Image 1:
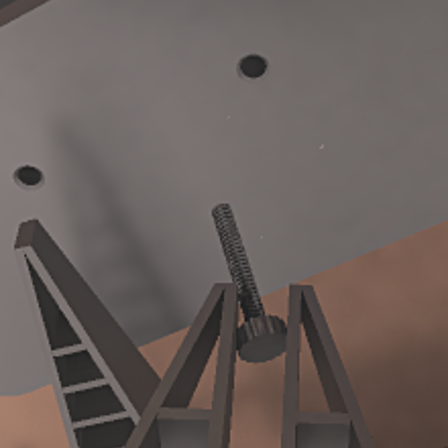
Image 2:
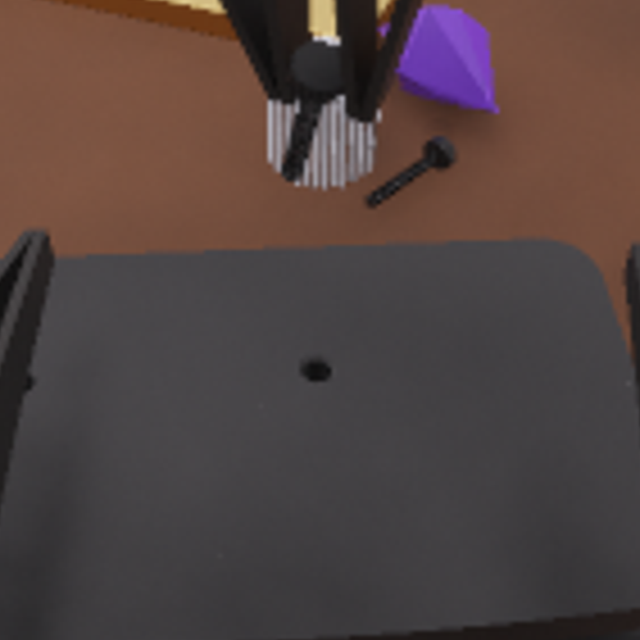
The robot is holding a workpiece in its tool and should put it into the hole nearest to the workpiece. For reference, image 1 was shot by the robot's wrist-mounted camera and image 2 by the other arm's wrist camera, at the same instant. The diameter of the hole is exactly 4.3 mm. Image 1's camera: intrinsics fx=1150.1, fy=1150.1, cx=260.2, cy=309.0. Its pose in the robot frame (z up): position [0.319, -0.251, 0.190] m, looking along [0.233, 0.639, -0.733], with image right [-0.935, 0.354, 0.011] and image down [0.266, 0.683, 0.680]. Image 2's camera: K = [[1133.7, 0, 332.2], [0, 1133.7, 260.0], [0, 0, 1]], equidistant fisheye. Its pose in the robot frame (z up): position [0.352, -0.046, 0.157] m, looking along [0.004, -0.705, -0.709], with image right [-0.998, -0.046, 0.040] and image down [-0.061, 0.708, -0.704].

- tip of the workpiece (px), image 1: (221, 209)
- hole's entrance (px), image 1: (253, 68)
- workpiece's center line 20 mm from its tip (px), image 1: (257, 323)
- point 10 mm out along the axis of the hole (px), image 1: (253, 101)
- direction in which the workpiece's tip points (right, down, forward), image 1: [-0.26, -0.81, 0.53]
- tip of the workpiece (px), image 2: (291, 172)
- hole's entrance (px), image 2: (316, 368)
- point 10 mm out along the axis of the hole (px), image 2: (318, 325)
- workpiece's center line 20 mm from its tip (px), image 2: (316, 85)
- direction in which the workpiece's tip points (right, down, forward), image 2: [-0.17, 0.44, 0.88]
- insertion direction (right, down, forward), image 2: [-0.04, 0.70, 0.71]
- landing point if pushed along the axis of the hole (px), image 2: (288, 358)
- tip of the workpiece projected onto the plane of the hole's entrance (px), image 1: (224, 69)

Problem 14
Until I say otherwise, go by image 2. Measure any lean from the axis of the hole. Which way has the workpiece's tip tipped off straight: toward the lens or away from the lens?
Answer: Away from the lens, by 18°.

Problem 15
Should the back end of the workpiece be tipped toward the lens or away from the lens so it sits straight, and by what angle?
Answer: Away from the lens, 18°

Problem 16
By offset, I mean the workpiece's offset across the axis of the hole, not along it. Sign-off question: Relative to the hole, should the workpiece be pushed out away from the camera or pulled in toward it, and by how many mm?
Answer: In toward the camera, 1.8 mm

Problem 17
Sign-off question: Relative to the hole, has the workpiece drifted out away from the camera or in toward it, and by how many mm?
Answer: Out away from the camera, 1.8 mm

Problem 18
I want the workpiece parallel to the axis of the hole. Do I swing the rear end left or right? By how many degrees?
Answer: left, 8 degrees

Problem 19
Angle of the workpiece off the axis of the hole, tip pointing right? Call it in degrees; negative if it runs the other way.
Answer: -8
